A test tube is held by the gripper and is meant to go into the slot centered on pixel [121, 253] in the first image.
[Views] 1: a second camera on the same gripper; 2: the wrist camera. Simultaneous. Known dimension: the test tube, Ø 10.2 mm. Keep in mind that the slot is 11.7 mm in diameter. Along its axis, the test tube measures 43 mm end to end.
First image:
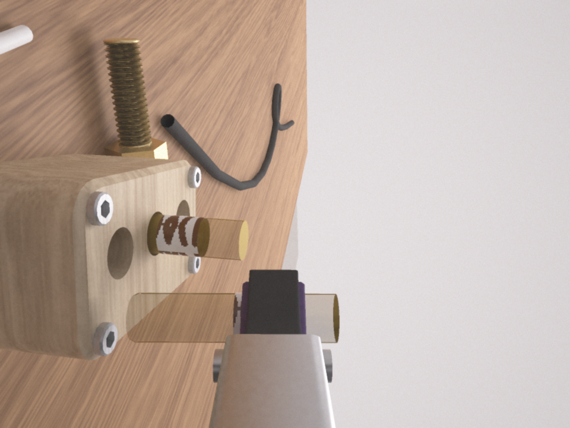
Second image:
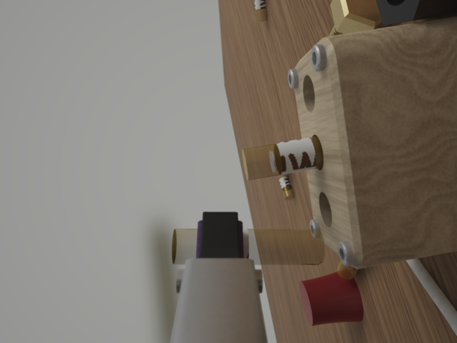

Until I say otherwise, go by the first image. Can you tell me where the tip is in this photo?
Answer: (133, 317)

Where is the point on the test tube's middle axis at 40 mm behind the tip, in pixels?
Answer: (323, 318)

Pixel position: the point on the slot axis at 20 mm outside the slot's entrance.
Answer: (207, 260)

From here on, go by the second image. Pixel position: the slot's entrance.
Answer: (325, 209)

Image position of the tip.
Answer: (320, 246)

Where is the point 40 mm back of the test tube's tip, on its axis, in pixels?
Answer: (183, 246)

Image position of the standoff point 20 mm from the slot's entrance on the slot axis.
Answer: (265, 220)

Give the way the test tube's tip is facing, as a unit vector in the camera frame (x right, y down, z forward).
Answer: [1.00, 0.01, 0.02]

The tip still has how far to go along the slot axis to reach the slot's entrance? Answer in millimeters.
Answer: 7 mm

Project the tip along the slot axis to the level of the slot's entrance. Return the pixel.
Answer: (341, 243)

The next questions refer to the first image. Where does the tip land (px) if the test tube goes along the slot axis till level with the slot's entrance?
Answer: (103, 314)

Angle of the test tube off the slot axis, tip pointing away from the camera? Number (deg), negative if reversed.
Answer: -9

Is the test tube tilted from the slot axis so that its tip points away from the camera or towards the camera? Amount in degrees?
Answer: Towards, 9°

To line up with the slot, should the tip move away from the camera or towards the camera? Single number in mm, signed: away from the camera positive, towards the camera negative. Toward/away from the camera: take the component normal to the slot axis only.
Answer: +3

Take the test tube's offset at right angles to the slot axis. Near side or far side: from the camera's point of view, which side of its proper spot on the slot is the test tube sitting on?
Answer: Near side
